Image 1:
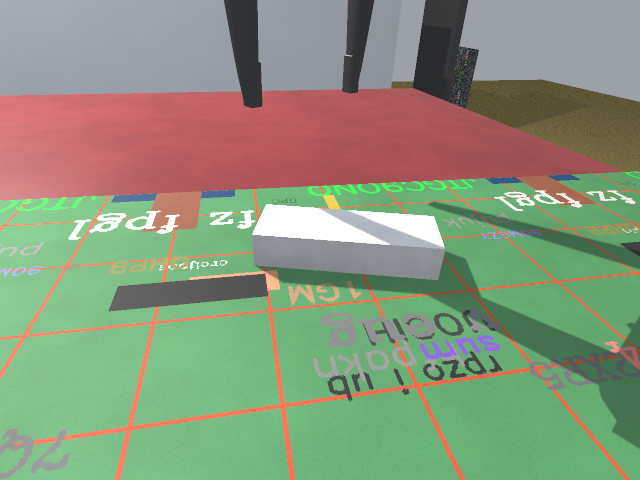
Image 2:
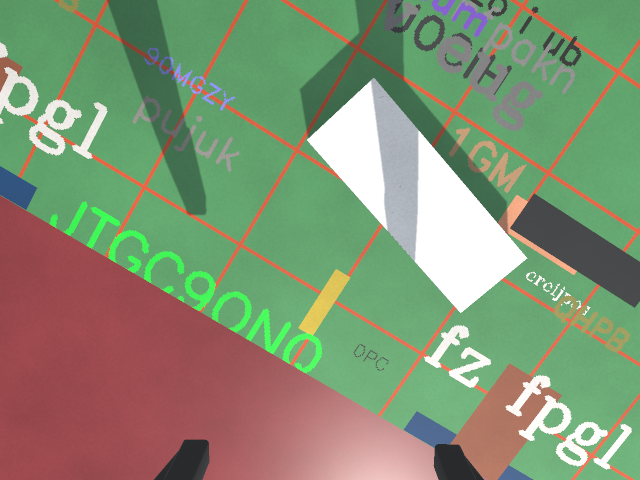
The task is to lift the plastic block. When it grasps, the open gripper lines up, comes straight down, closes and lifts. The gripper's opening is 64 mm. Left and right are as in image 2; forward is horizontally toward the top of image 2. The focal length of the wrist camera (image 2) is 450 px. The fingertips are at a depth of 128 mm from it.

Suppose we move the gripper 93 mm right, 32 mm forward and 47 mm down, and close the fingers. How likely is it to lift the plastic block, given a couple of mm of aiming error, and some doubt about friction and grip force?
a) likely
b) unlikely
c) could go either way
b
